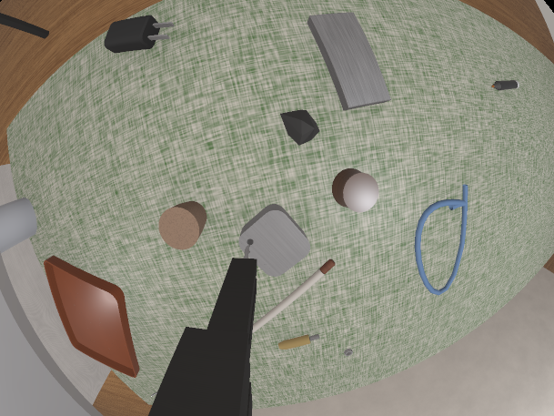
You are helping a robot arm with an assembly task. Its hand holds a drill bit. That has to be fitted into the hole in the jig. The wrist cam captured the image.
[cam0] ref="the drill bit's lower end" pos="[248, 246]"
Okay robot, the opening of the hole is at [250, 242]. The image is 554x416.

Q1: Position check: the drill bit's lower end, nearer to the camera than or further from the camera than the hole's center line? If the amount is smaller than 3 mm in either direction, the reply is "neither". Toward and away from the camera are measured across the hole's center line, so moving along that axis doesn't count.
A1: neither
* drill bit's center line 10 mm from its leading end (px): [247, 253]
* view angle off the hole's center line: 23°
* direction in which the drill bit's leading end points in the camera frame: [-0.04, -0.34, 0.94]
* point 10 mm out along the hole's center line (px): [249, 247]
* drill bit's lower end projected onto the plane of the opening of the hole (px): [249, 240]
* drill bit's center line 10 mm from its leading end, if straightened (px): [247, 253]
